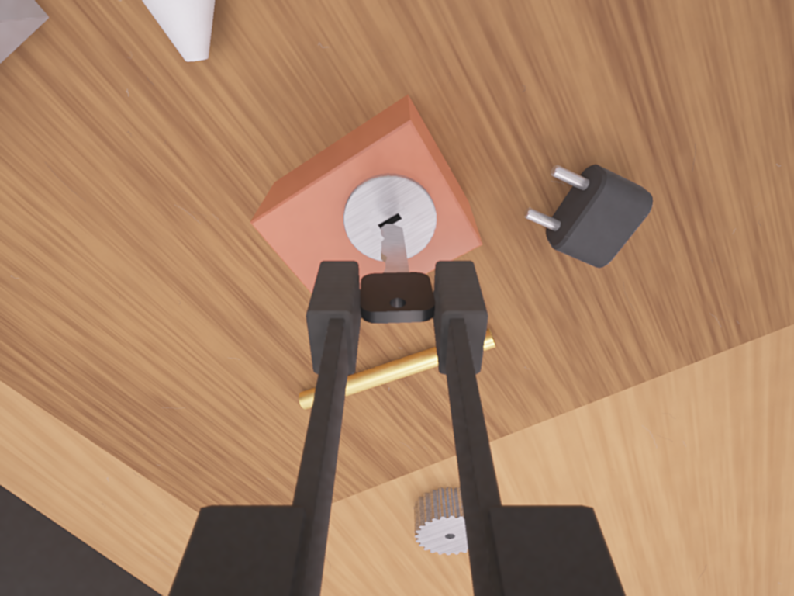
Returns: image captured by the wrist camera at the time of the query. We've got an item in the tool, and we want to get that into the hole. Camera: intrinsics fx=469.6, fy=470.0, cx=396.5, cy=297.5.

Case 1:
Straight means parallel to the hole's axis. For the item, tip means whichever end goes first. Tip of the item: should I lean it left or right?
Right.
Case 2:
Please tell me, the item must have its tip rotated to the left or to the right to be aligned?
To the right.
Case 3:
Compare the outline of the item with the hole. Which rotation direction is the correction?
Counterclockwise
